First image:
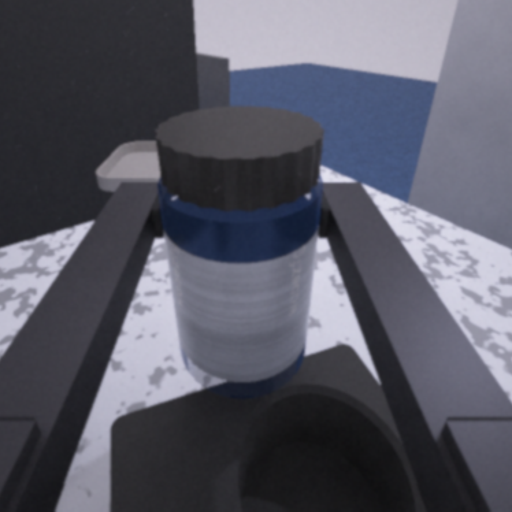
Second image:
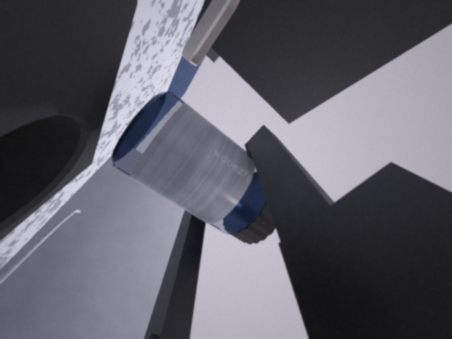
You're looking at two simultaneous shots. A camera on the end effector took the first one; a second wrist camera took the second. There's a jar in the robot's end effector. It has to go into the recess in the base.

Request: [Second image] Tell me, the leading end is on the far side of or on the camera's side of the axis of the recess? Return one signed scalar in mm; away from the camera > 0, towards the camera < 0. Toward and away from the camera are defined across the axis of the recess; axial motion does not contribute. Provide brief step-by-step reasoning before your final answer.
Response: The second image: leading end at (141, 127), recess at (26, 180)
The first image: leading end at (242, 339), recess at (323, 473)
Let g be the gap along the axis, d the offset away from the second image's camera, and s the offset downward in the second image
s ≈ -38.4 mm
In the second image it looks 13.5 mm out along the axis: 0.94 g + 0.34 d + 0.08 s = 13.5
In the first image it looks 24.6 mm out along the axis: 0.43 g + 0.88 d - 0.21 s = 24.6
Solving: g = 13.2 mm, d = 12.4 mm
So: +12.4
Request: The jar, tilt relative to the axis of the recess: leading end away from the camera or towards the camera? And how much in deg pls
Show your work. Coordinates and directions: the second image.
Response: Leading end at (141, 127)
50 mm back along its center line: (224, 185)
If it were straight, that would be at (223, 185)
The difference has a component of 0.6 px towards the camera
At about 0.72 px/mm, that's 0.6 / 0.72 = 0.8 mm
Its back end leans asin(0.8 / 50) = 1° that way, so its leading end points away from the camera
So: Away, 1 degree
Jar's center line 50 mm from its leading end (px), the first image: (240, 219)
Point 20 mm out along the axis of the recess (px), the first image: (332, 432)
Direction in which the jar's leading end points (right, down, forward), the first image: [0.01, 0.89, 0.45]
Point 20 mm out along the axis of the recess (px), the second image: (88, 211)
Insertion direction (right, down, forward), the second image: [-0.77, -0.57, -0.30]
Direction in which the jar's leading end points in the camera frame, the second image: [-0.77, -0.57, -0.29]
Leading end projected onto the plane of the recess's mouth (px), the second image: (113, 108)
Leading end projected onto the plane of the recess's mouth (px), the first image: (242, 364)
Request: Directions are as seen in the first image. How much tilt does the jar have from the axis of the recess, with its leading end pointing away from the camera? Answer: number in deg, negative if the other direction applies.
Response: +1
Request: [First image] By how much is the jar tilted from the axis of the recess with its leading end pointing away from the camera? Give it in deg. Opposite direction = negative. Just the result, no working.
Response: +1
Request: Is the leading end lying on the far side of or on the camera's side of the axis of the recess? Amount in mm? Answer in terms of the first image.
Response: Far side, 28.9 mm
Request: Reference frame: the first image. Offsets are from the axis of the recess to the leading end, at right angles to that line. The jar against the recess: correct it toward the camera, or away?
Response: toward the camera
